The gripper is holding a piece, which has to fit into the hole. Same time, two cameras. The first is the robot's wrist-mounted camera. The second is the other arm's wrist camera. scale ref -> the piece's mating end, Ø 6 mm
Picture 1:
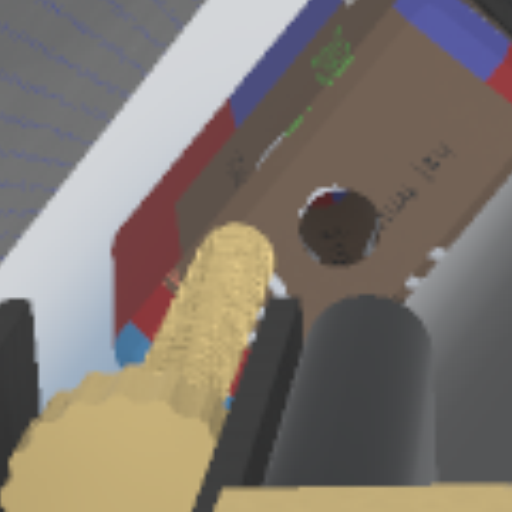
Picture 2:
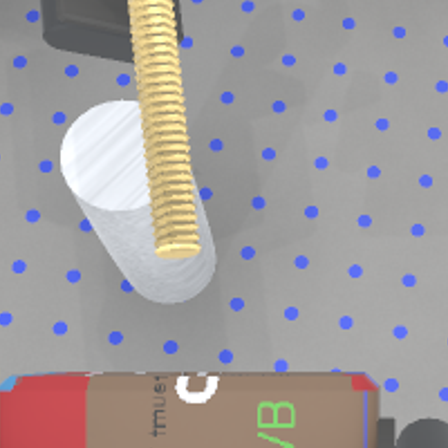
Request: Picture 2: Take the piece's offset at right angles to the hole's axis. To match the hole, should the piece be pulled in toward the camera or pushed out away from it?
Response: Pulled in
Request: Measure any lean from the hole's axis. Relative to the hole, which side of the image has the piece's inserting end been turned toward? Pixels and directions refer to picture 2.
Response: Right
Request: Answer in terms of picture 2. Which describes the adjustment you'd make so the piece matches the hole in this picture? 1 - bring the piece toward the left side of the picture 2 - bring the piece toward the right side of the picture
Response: 2
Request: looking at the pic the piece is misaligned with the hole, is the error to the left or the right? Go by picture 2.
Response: to the left
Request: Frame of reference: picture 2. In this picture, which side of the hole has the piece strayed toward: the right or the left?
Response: It has strayed toward the left.
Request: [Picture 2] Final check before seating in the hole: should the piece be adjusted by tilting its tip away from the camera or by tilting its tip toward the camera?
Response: It should be adjusted by tilting its tip 10° away from the camera.
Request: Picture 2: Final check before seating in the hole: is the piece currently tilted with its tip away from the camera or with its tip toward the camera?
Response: It is tilted with its tip 10° toward the camera.
